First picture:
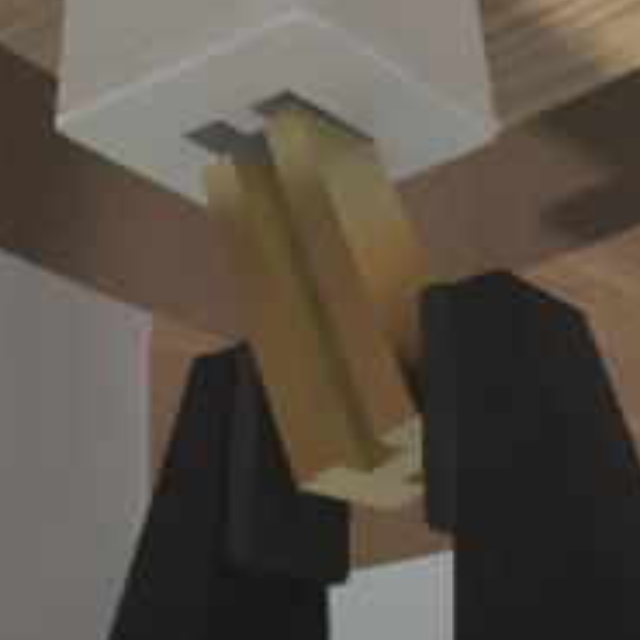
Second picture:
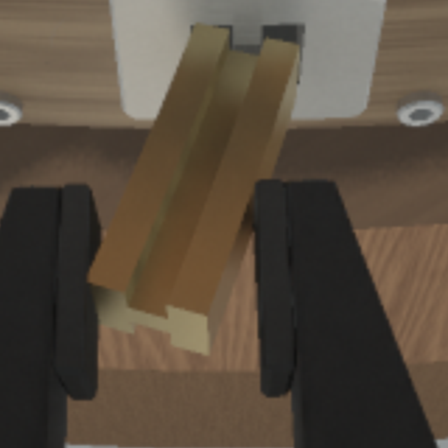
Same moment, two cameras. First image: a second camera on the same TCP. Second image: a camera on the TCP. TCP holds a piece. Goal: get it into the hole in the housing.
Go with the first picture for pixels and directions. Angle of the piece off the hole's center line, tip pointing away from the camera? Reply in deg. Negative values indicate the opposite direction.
+11
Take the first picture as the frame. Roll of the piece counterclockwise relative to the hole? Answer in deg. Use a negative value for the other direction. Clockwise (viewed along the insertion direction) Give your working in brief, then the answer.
Across its tip, its midline runs from (243, 196) to (336, 125)
Matched to the hole, that would run from (243, 195) to (337, 125)
So it's rolled about 1° counterclockwise
Final answer: +1
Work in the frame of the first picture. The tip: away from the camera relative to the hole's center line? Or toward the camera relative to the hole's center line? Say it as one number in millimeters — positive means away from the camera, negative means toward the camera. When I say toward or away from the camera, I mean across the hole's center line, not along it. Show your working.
The first picture: tip at (289, 161), hole at (279, 138)
The second picture: tip at (247, 63), hole at (246, 56)
Let g be the gap along the axis, d the offset away from the first picture's camera, and s the offset to the right in the first picture
s ≈ 0.7 mm
In the first picture it looks 1.7 mm out along the axis: 0.87 g + 0.49 d = 1.7
In the second picture it looks 0.6 mm out along the axis: 0.83 g - 0.43 d - 0.36 s = 0.6
Solving: g = 1.5 mm, d = 0.9 mm
Final answer: +0.9
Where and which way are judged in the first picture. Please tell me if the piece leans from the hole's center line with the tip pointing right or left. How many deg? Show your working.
Tip at (289, 161)
20 mm back along its center line: (376, 392)
If it were straight, that would be at (303, 424)
The difference has a component of 73.1 px right
At about 16.35 px/mm, that's 73.1 / 16.35 = 4.5 mm
Its back end leans asin(4.5 / 20) = 13° that way, so its tip points left
Final answer: 13° left
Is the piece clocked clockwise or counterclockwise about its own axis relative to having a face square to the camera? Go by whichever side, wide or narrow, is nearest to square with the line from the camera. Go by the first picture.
Counterclockwise
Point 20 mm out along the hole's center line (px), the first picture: (291, 400)
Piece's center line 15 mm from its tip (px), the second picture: (193, 207)
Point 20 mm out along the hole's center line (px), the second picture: (248, 258)
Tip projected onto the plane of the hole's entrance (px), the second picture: (246, 49)
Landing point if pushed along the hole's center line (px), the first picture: (288, 144)
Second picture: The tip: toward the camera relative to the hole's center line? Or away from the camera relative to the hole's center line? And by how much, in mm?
1.0 mm toward
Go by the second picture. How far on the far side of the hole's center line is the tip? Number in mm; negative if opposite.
-1.0
